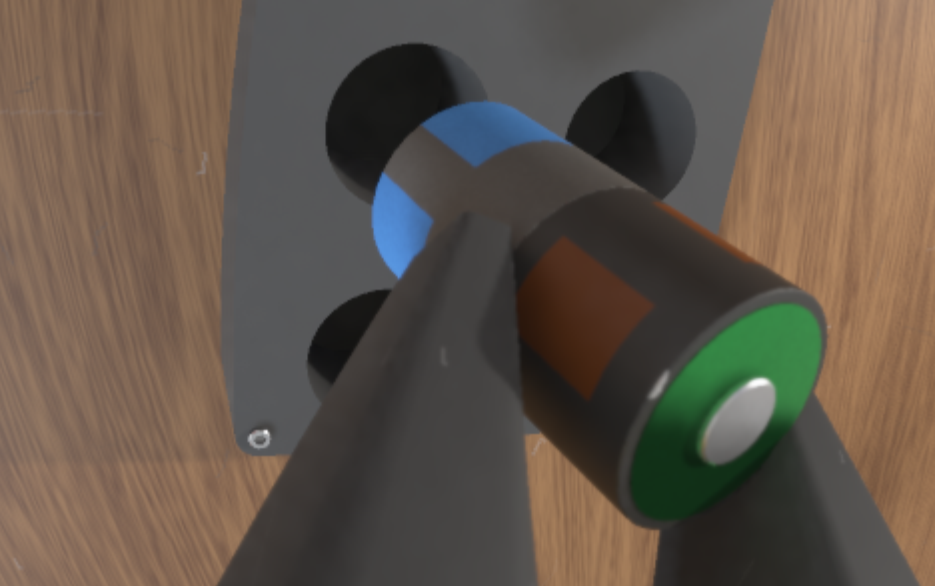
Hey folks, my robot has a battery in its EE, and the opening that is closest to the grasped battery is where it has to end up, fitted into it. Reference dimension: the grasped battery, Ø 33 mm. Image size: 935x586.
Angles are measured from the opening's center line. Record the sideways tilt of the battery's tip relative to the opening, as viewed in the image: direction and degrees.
Left, 9°

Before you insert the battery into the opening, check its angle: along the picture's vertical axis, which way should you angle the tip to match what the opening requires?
Down

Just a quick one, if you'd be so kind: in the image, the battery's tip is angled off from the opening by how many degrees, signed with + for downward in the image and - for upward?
-7°

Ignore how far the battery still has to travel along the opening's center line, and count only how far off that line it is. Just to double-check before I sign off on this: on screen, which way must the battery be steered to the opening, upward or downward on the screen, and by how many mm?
Upward, 1.9 mm

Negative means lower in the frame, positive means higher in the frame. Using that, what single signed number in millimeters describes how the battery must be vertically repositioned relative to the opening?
+1.9 mm

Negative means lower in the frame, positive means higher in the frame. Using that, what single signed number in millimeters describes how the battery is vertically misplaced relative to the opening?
-1.9 mm
